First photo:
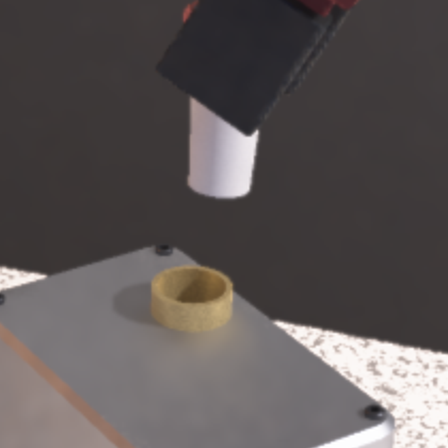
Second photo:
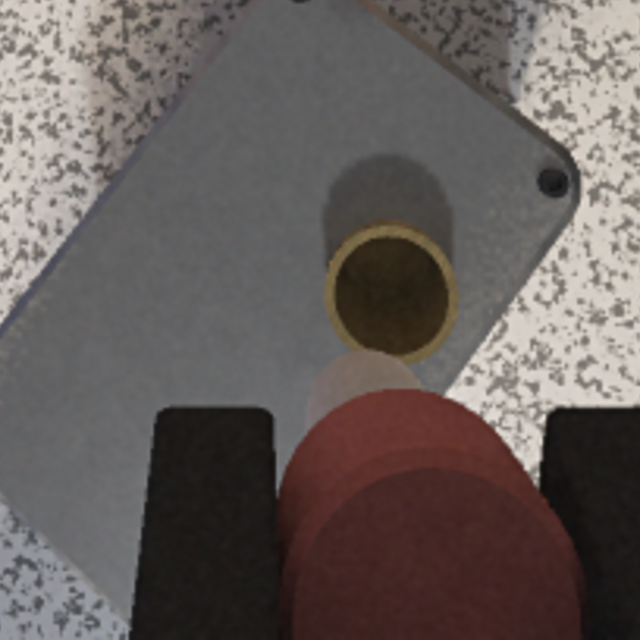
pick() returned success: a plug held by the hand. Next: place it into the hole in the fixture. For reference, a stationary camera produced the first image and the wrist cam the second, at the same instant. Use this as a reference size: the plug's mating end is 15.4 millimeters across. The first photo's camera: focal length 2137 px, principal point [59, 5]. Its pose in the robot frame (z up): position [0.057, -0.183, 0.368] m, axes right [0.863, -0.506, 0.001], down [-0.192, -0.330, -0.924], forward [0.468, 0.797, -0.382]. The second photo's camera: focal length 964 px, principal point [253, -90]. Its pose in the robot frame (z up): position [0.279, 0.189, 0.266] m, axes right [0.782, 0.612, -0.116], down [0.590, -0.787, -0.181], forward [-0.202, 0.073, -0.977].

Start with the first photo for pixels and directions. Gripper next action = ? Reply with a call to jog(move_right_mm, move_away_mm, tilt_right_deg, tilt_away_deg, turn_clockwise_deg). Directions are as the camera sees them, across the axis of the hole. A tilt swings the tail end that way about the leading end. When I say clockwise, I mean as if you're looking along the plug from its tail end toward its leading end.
jog(-5.4, 5.2, -3, -6, 0)
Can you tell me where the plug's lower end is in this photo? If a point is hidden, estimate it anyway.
[219, 186]
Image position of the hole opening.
[191, 285]
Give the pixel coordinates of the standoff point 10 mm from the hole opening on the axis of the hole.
[192, 247]
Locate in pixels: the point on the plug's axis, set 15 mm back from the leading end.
[224, 121]
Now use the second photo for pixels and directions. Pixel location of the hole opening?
[391, 295]
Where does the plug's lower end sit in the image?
[367, 414]
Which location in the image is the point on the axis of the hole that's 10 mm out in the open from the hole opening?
[392, 311]
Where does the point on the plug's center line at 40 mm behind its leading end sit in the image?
[436, 621]
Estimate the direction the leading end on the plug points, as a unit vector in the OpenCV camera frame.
[0.00, 0.16, 0.99]
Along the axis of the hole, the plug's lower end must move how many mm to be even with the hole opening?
28.3 mm
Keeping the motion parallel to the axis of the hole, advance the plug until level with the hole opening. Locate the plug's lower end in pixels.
[367, 346]
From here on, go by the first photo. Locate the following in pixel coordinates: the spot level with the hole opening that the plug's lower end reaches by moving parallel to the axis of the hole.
[215, 298]
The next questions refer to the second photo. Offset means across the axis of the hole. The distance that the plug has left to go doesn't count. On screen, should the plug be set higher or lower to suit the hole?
higher
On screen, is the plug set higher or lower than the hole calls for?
lower
